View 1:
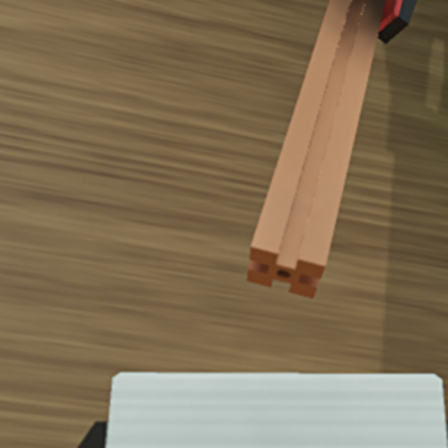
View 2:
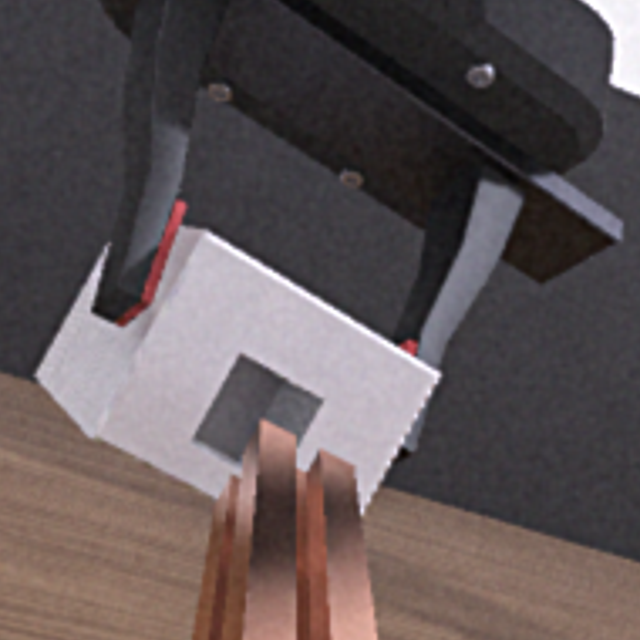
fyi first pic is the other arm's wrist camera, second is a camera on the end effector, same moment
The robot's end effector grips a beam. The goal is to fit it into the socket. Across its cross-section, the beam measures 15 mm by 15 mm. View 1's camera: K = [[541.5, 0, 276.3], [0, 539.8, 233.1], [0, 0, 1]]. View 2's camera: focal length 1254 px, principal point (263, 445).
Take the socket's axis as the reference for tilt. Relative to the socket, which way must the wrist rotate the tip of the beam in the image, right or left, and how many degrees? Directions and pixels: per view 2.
Left, 19 degrees
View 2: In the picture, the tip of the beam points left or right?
right
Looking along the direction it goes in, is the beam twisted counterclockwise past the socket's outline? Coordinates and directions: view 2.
Yes.
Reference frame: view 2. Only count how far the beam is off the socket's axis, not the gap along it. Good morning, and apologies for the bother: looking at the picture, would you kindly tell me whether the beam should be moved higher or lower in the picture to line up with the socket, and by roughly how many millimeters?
Higher, by 5 mm
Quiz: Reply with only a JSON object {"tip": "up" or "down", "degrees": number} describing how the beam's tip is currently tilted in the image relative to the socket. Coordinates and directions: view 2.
{"tip": "up", "degrees": 6}
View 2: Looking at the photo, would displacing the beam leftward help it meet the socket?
No
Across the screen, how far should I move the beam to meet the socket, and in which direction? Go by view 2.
3 mm to the right
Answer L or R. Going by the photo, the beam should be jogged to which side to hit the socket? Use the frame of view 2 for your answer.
R
